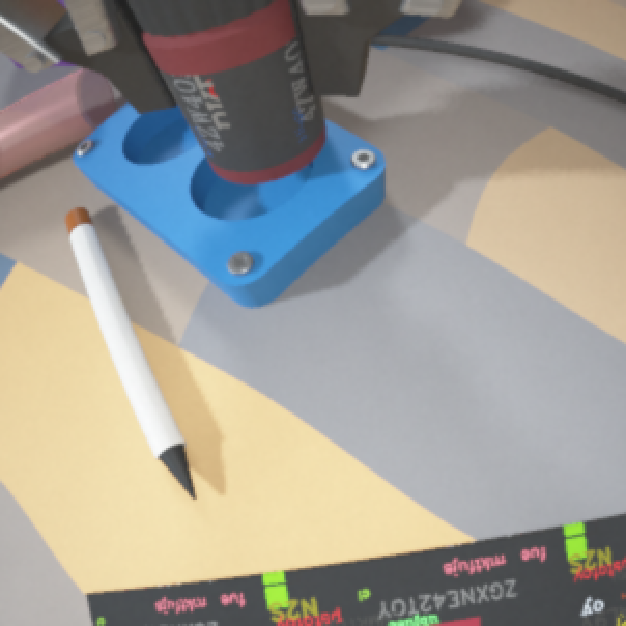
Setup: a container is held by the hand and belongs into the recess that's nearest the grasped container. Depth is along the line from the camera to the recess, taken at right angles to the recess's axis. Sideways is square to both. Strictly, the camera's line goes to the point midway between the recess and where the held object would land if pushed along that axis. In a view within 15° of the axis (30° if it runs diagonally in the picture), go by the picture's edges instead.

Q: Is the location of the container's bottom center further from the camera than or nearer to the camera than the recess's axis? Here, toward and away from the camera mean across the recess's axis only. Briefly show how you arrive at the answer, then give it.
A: Bottom at x=268, y=146, recess at x=249, y=171
Gap along the axis ≈ 1.1 mm
Pushed straight in, it lands at x=269, y=149
Its miss has a component of 13.4 px further from the camera
Scale that way ≈ 2.75 px/mm
Offset = 13.4 / 2.75 = 4.9 mm
Final answer: Further

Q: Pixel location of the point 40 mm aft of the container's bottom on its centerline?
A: x=221, y=12

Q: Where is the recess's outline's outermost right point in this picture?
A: x=310, y=149

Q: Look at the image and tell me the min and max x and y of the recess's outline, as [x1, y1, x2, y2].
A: [189, 129, 312, 220]

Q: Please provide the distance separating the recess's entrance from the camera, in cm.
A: 11.7 cm

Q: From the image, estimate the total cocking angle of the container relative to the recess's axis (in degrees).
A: 0°
